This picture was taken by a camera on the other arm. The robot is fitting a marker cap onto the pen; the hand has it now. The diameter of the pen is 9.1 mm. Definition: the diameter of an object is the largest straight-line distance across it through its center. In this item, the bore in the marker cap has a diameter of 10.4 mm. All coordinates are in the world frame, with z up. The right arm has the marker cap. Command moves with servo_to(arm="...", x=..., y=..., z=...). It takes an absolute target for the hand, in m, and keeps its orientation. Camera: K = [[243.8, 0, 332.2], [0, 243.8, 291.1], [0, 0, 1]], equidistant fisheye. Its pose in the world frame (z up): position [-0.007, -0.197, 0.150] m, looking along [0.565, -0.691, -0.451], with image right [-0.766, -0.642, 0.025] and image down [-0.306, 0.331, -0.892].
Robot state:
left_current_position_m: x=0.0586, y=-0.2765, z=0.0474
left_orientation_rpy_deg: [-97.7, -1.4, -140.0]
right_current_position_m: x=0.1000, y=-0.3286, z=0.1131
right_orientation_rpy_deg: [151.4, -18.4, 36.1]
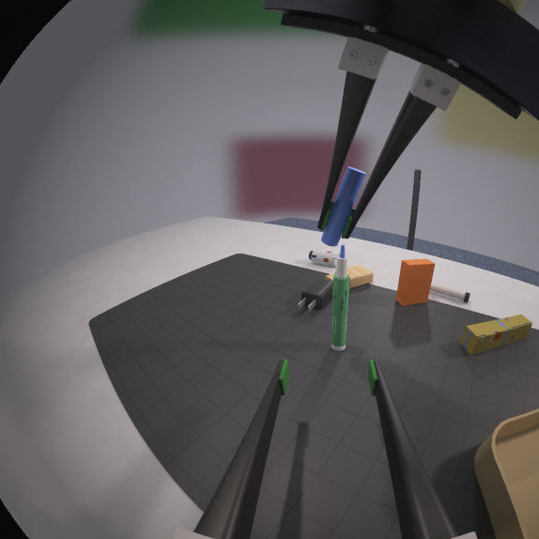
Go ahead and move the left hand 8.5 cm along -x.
servo_to(arm="left", x=-0.0264, y=-0.2765, z=0.0474)
